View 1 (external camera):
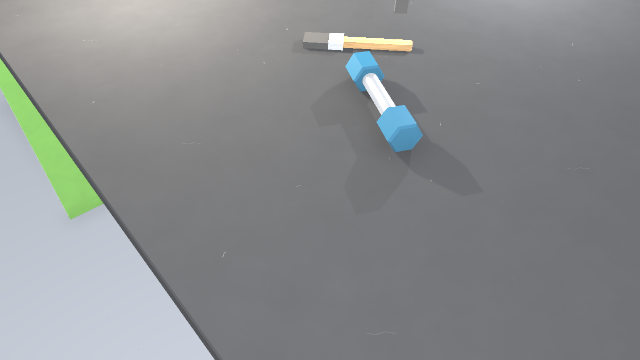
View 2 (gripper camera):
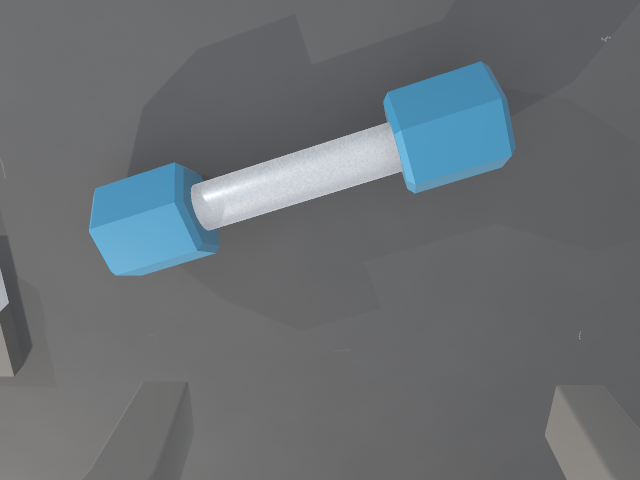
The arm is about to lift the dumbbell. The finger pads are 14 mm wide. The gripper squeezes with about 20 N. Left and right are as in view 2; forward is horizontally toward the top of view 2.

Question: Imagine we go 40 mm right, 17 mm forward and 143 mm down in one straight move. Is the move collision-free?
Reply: Yes
